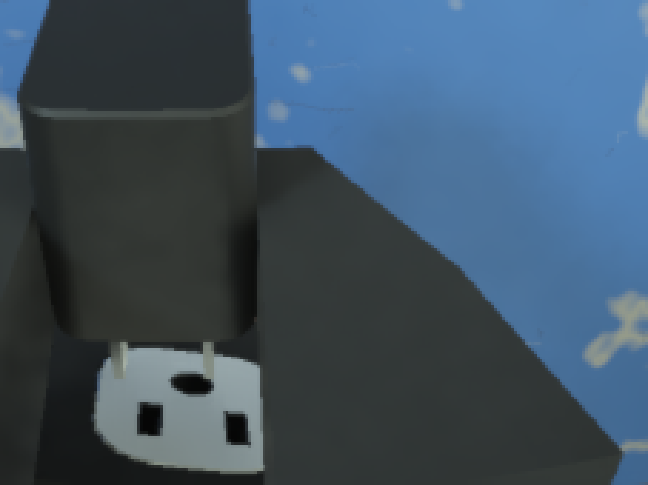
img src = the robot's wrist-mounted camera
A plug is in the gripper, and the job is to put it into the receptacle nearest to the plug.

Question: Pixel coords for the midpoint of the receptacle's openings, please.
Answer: x=192, y=404

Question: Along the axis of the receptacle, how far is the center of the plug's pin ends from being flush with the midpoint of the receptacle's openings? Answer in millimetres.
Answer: 9.6 mm

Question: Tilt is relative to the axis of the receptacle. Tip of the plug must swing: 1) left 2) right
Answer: 1

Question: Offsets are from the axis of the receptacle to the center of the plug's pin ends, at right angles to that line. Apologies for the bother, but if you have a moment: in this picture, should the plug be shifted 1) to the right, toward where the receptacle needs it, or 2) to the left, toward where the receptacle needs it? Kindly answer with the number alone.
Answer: 1

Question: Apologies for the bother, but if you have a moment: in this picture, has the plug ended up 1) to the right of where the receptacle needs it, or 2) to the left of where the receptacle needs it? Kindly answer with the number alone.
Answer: 2

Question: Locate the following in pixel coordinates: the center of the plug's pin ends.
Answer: x=166, y=340

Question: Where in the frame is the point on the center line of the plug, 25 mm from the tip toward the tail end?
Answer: x=156, y=219

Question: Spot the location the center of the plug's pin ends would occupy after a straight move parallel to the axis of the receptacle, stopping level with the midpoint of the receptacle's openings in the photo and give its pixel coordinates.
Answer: x=158, y=389

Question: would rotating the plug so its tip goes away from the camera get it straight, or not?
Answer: no

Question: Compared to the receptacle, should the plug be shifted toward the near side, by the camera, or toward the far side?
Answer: Toward the near side, 2.5 mm.
